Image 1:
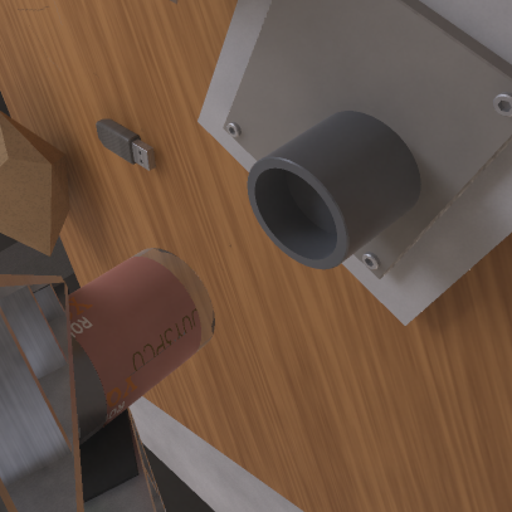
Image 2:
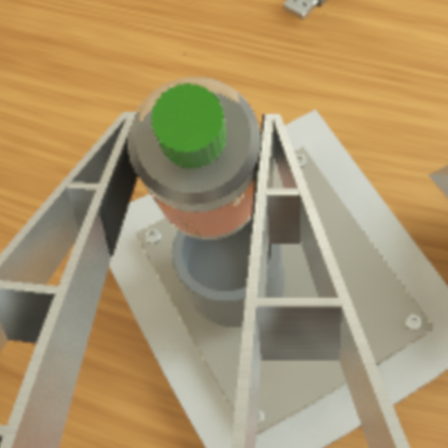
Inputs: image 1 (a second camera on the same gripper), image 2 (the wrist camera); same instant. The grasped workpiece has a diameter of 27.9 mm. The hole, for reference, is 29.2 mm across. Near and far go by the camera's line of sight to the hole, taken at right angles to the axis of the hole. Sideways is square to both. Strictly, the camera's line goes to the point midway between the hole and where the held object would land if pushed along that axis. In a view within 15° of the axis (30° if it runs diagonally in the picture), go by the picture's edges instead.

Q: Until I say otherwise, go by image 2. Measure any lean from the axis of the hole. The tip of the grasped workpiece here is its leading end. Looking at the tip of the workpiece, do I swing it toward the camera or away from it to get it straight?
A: Toward
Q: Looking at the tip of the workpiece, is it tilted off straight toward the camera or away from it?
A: Away
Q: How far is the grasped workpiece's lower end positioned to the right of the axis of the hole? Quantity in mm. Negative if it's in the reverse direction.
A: 0.2
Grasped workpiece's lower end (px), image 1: [175, 295]
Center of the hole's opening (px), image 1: [293, 214]
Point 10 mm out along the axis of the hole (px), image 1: [269, 231]
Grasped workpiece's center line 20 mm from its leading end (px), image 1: [121, 332]
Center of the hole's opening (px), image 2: [226, 249]
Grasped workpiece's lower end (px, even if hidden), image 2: [209, 190]
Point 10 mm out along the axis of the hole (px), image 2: [222, 237]
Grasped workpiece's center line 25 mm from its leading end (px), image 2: [201, 165]
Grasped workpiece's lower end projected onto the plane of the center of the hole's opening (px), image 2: [226, 250]
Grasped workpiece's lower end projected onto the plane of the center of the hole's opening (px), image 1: [293, 213]
